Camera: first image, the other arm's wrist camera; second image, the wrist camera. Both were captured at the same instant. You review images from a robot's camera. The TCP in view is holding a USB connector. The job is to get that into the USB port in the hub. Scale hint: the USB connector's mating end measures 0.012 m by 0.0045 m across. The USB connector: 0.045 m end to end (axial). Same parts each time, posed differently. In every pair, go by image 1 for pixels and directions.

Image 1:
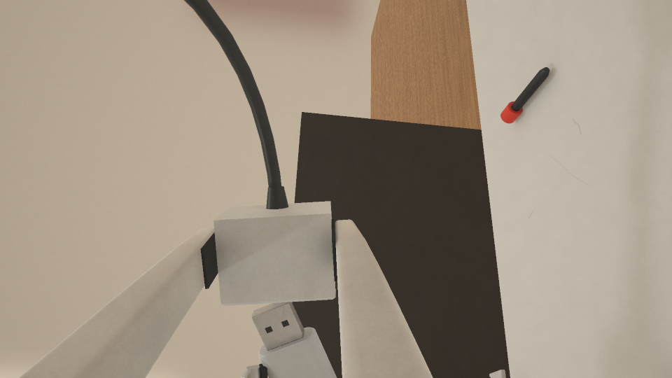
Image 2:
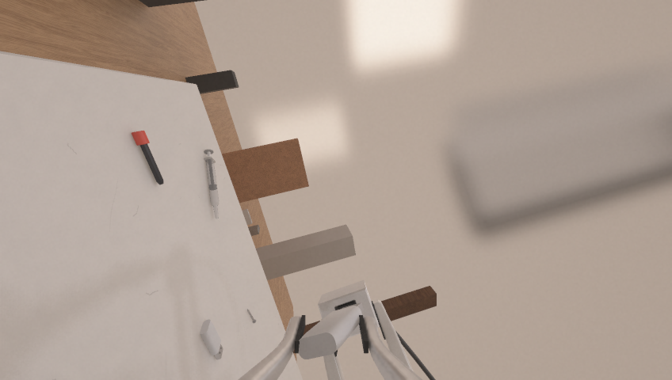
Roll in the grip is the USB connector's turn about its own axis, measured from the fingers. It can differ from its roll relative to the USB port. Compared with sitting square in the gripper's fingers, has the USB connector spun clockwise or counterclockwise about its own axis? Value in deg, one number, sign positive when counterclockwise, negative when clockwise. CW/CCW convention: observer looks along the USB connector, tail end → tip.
+20
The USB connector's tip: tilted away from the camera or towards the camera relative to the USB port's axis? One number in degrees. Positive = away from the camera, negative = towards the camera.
-3
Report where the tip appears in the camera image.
[270, 306]
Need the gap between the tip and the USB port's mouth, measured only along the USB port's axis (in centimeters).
0.6

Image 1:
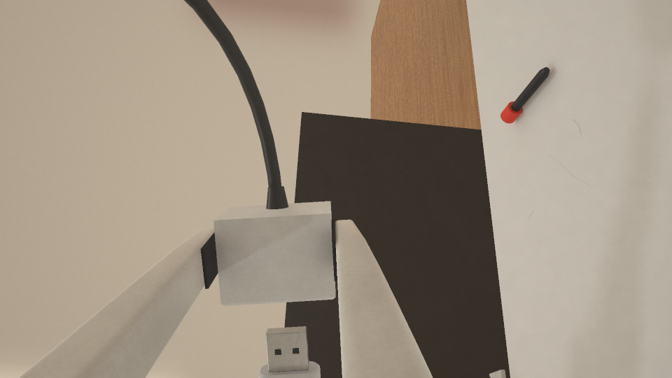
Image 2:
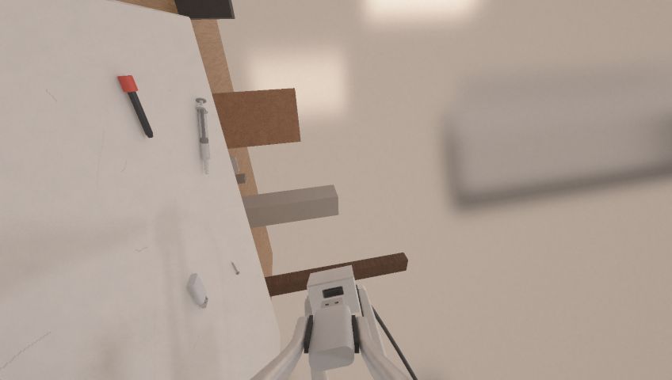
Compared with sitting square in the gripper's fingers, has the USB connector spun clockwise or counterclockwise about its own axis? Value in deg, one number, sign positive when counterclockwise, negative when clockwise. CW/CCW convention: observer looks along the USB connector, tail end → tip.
+12
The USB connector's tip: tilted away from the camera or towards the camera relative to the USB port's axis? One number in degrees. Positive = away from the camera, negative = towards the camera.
0
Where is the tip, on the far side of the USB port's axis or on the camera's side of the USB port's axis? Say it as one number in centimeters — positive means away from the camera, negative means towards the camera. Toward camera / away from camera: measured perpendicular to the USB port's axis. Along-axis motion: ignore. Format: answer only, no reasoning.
0.0
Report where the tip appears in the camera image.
[286, 329]
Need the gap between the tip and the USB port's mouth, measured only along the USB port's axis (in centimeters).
1.4
